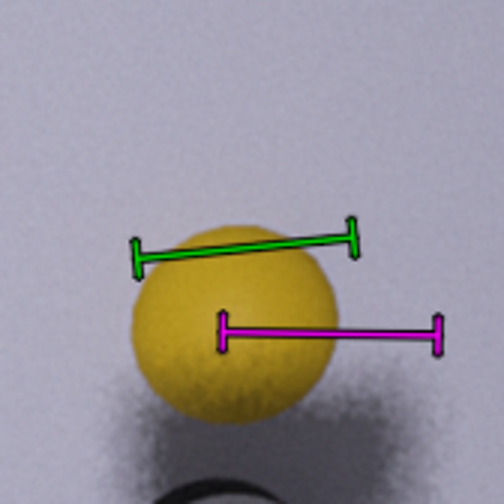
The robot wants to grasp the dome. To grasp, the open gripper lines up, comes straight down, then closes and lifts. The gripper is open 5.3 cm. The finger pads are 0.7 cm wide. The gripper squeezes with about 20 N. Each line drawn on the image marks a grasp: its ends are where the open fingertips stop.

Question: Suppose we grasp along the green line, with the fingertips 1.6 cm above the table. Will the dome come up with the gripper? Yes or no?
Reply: No
